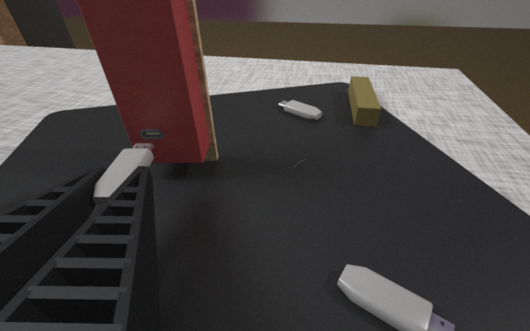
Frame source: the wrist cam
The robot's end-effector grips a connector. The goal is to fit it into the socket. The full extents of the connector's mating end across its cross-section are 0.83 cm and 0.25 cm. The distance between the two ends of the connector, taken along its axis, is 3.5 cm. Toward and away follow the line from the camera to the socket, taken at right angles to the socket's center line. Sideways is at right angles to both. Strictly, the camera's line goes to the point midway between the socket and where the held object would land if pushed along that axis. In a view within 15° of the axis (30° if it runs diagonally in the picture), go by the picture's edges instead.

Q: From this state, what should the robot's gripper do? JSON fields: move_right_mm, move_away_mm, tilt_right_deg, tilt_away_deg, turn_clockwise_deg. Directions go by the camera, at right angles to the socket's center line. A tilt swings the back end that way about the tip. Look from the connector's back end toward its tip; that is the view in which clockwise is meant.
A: {"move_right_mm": -0.1, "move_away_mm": 0.0, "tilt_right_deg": 0, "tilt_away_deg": 0, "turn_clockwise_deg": 0}
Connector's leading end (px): (144, 145)
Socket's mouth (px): (152, 134)
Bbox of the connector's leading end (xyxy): [135, 143, 154, 147]
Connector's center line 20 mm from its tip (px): (124, 173)
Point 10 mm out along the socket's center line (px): (144, 146)
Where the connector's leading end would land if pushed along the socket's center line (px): (152, 134)
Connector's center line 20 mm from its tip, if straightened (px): (124, 173)
